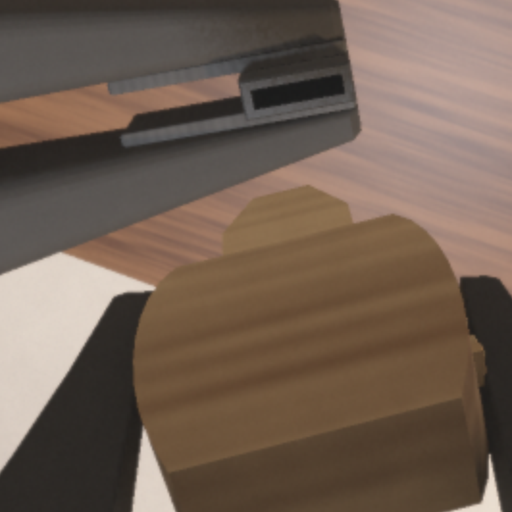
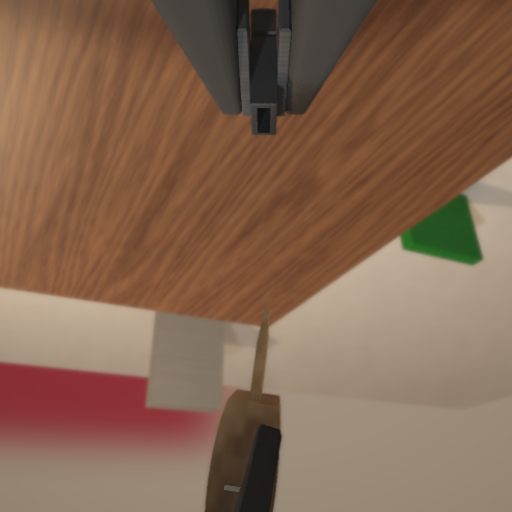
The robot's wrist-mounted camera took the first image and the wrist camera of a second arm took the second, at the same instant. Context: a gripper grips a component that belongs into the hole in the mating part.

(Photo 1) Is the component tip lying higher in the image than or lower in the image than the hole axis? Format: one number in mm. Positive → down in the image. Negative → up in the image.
-0.5
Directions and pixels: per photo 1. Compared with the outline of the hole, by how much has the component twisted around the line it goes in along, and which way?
Anticlockwise, 2°.
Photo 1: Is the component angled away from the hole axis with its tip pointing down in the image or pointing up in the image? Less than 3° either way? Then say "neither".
up
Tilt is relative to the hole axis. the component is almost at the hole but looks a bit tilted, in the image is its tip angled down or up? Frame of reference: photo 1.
its tip is angled up.
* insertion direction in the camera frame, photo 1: [-0.05, -0.28, 0.96]
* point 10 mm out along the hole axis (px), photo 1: (297, 109)
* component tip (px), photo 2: (267, 309)
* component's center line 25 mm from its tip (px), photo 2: (251, 433)
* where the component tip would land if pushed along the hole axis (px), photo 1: (288, 88)
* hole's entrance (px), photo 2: (263, 120)
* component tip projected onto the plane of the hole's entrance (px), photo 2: (266, 118)
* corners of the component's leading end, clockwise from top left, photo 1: (253, 198), (308, 184), (310, 192), (255, 205)
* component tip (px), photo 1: (281, 195)
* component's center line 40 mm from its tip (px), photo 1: (324, 451)
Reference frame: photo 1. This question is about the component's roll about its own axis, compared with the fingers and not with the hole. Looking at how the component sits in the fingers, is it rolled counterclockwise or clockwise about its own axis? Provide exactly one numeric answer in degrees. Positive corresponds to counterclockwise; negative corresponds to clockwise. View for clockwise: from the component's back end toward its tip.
+10
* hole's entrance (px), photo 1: (297, 91)
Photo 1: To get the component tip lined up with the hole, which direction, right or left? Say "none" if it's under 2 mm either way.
none
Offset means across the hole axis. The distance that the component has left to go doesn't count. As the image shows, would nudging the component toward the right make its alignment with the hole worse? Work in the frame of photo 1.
No
